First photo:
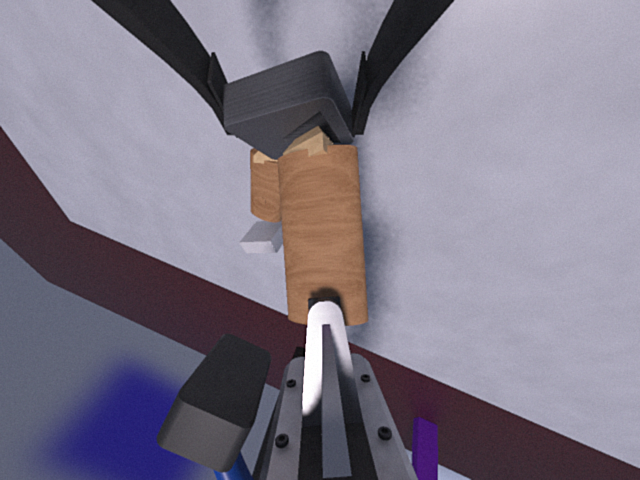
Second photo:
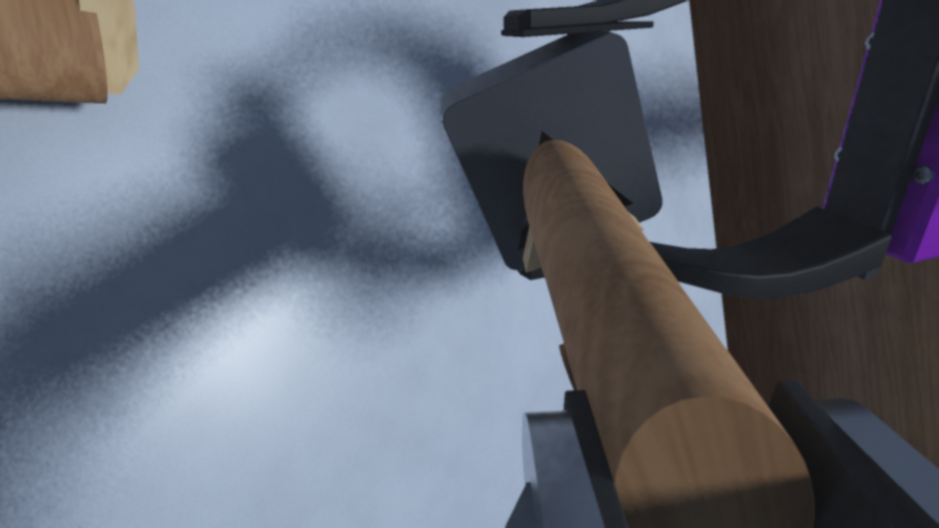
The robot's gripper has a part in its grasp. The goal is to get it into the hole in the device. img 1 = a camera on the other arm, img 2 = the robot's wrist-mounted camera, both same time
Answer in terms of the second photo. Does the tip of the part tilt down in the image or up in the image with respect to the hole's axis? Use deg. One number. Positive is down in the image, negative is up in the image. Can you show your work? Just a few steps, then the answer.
Tip at x=563, y=200
50 mm back along its center line: x=628, y=338
If it were straight, that would be at x=653, y=337
The difference has a component of 0.9 px down in the image
At about 5.64 px/mm, that's 0.9 / 5.64 = 0.2 mm
Its back end leans asin(0.2 / 50) = 0° that way
Final answer: 0
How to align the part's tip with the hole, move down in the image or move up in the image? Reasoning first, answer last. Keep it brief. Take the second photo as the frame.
Tip at x=563, y=200, hole at x=564, y=197
Gap along the axis ≈ 0.5 mm
Pushed straight in, it lands at x=563, y=200
Its miss has a component of 2.6 px down in the image
Scale that way ≈ 4.06 px/mm
Offset = 2.6 / 4.06 = 0.6 mm
Final answer: up
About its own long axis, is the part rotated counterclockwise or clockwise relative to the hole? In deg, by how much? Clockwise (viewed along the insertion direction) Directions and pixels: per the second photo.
0 deg
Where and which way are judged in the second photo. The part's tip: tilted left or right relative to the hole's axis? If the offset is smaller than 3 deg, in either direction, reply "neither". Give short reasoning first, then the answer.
Tip at x=563, y=200
50 mm back along its center line: x=628, y=338
If it were straight, that would be at x=653, y=337
The difference has a component of 23.8 px left
At about 6.77 px/mm, that's 23.8 / 6.77 = 3.5 mm
Its back end leans asin(3.5 / 50) = 4° that way, so its tip points right
Final answer: right
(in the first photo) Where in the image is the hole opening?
x=312, y=133
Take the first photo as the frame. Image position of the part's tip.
x=314, y=135
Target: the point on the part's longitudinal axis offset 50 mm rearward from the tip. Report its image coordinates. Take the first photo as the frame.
x=322, y=253
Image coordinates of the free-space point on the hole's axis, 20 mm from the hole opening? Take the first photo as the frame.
x=315, y=180
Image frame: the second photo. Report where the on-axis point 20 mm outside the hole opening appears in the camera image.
x=590, y=236
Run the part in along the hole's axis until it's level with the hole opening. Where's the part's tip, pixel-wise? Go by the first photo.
x=314, y=133
